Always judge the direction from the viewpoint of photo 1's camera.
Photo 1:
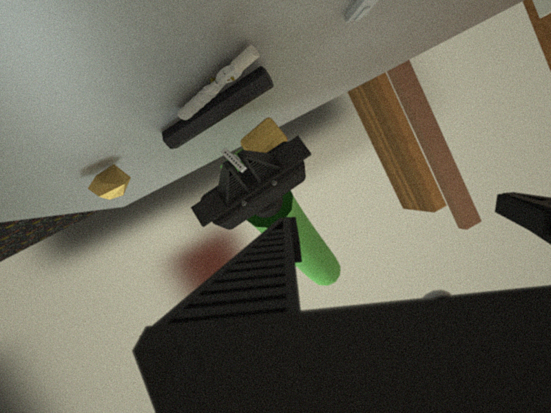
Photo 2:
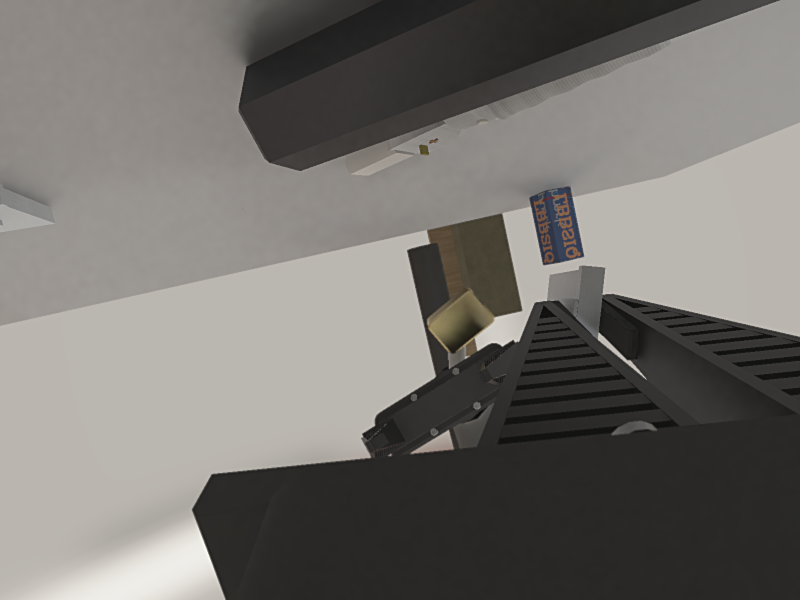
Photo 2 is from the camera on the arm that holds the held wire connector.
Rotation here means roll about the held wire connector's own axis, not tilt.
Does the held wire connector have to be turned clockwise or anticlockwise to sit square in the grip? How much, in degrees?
11.9° clockwise
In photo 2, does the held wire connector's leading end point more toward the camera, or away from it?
away
